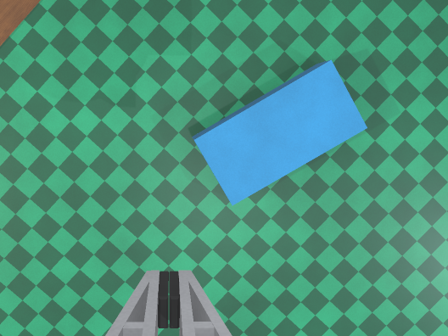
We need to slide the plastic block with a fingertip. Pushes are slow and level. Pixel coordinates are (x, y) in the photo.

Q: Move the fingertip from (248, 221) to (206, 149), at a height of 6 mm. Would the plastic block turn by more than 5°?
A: Yes

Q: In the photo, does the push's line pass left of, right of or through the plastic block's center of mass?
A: Left of it

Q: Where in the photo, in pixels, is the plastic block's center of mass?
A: (275, 132)

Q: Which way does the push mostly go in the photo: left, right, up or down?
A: up
